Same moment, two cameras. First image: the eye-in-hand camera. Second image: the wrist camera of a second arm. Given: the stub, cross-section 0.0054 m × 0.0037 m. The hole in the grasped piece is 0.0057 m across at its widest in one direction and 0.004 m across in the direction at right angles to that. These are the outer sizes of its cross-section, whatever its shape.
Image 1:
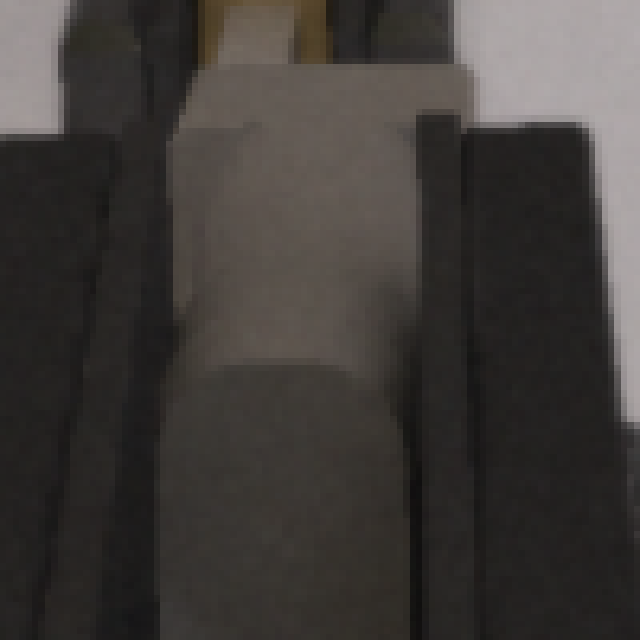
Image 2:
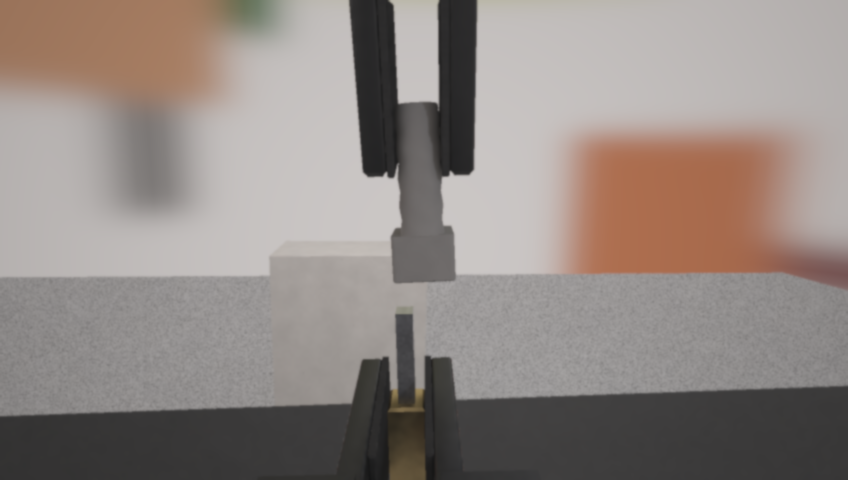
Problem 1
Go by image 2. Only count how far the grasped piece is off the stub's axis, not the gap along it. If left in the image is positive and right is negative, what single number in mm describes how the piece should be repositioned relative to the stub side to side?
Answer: +4.6 mm
